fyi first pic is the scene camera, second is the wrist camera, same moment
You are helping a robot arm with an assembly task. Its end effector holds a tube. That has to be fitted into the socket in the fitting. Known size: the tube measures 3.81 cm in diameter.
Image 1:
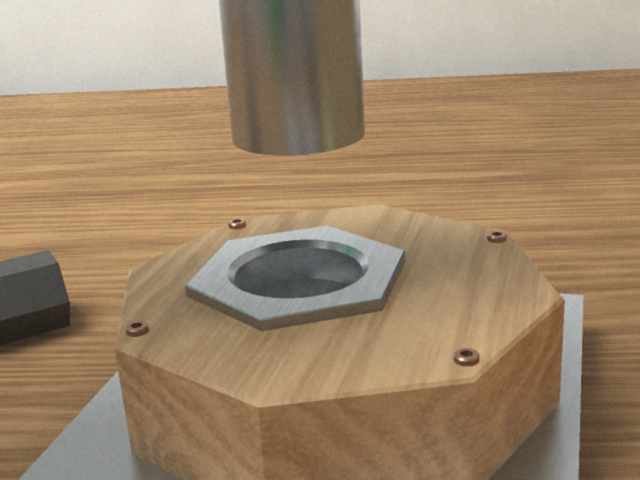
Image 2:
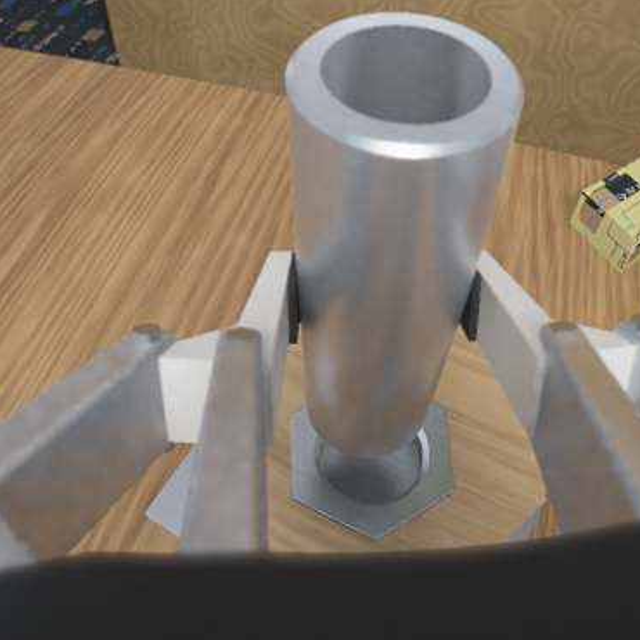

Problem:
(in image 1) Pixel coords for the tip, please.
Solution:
(298, 135)

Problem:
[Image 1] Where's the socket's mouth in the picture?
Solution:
(297, 266)

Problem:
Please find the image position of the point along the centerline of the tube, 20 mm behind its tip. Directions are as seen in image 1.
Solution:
(293, 65)

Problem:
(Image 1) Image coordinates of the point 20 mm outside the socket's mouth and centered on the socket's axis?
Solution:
(293, 203)

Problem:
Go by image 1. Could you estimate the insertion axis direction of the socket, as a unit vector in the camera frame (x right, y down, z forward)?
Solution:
[0.06, 0.92, 0.38]

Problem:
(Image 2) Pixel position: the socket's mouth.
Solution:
(371, 452)

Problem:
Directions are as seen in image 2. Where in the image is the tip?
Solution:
(367, 401)

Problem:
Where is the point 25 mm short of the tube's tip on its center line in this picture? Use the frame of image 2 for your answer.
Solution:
(372, 366)

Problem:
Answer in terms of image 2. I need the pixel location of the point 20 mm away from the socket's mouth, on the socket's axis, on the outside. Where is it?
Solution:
(375, 433)

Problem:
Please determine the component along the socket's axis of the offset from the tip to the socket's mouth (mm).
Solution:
39.1

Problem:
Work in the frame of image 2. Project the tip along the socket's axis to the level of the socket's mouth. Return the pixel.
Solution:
(361, 443)

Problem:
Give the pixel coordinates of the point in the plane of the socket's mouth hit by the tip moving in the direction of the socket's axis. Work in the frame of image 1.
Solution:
(307, 260)

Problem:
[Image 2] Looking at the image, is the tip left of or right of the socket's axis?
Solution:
Left

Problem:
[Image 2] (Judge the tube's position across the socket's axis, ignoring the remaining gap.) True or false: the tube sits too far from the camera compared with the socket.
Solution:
True

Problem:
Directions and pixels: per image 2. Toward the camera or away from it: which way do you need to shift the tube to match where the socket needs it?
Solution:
Toward

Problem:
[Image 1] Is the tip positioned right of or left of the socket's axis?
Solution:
Right

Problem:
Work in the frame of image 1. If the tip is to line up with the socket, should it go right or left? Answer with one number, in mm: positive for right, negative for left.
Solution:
-3.0
